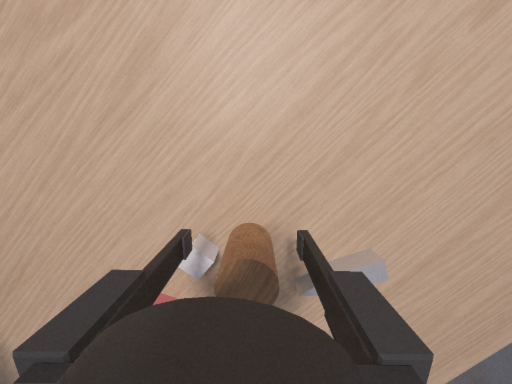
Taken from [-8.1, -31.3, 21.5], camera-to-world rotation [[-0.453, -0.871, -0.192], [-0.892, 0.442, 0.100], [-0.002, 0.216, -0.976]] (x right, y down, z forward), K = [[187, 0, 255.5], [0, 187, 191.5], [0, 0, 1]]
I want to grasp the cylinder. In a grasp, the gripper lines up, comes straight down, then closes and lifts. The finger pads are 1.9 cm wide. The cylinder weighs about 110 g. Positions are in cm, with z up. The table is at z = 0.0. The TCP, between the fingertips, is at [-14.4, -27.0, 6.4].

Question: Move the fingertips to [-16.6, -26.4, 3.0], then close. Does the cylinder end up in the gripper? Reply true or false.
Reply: true

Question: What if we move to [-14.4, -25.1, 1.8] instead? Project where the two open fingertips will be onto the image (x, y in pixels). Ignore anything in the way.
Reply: [191, 227] and [272, 227]

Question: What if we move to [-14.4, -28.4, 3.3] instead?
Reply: [214, 219] and [303, 219]
